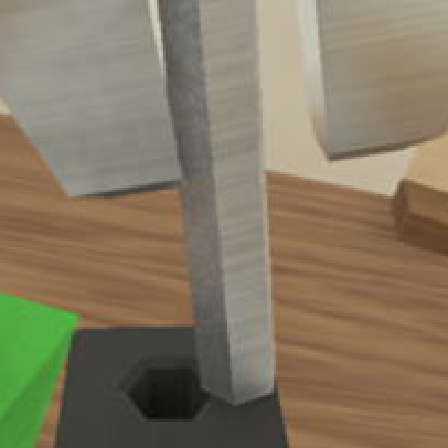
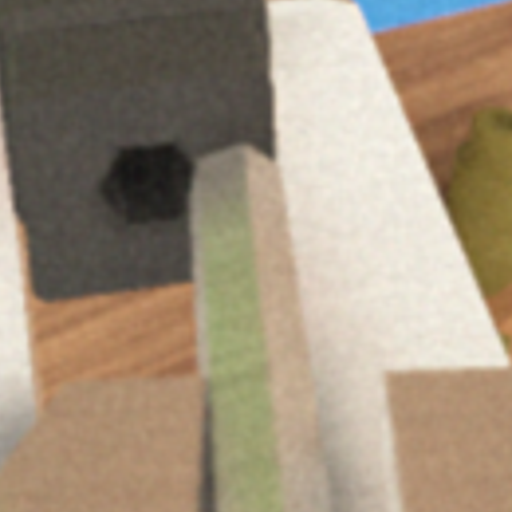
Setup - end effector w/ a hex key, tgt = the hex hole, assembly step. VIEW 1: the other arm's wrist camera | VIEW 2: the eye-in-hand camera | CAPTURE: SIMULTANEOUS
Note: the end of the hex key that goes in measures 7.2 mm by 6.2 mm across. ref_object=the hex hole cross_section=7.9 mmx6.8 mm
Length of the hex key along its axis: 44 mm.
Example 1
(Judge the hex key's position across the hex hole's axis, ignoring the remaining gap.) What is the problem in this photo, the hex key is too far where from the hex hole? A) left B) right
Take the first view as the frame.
B
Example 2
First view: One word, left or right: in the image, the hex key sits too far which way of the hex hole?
right
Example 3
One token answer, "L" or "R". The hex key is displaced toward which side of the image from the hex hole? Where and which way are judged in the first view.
R
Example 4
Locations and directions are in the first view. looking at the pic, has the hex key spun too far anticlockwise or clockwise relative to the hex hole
anticlockwise
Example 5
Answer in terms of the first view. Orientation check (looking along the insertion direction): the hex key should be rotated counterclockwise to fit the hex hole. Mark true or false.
False
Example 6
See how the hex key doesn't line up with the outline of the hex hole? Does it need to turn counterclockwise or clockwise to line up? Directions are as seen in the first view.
clockwise
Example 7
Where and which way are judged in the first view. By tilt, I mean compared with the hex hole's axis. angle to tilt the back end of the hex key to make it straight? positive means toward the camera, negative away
-2.2°
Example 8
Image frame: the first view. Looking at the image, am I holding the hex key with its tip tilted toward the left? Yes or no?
No
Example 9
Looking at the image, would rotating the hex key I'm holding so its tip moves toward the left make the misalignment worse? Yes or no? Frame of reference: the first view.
No
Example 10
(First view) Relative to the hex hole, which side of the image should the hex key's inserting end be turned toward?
Left
